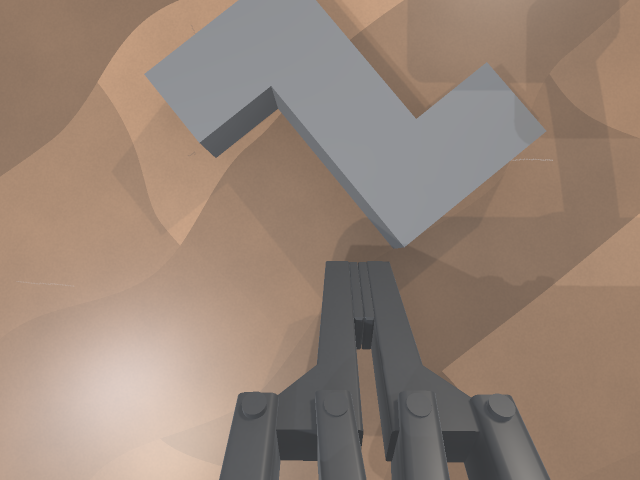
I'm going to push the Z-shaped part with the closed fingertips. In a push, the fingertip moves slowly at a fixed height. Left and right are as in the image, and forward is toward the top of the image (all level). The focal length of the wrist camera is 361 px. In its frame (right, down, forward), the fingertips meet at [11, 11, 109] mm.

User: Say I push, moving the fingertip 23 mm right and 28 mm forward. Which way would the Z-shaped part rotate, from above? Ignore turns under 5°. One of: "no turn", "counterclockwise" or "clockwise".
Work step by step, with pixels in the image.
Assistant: The push goes from [356, 277] to [433, 183].
In the image, it goes mostly up.
The center of mass is at [341, 113].
The push's line passes right of the center of mass.
Pushing up, right of the center of mass, turns it counterclockwise.
Answer: counterclockwise
